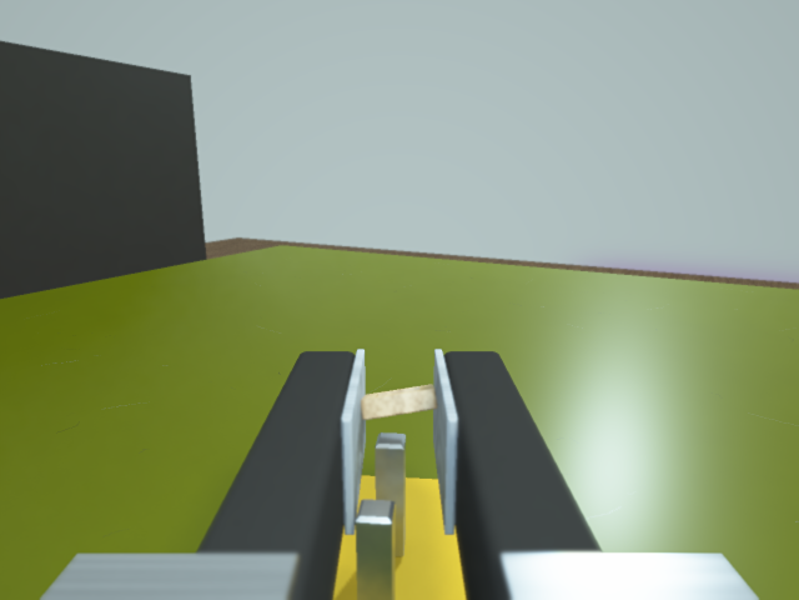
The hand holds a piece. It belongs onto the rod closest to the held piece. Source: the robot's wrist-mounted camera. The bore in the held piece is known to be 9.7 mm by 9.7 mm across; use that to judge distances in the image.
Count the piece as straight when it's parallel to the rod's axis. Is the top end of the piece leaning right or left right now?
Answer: Left

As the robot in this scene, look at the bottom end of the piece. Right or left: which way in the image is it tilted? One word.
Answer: right

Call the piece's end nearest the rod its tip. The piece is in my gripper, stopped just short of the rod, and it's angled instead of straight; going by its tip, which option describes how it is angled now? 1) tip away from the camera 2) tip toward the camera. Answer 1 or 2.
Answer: 2

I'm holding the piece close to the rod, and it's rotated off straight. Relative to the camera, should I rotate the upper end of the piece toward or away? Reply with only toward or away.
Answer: toward

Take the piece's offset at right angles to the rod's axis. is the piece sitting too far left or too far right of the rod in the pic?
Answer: too far right

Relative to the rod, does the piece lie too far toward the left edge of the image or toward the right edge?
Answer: It lies too far toward the right edge.

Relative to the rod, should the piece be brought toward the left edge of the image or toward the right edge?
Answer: It should be brought toward the left edge.
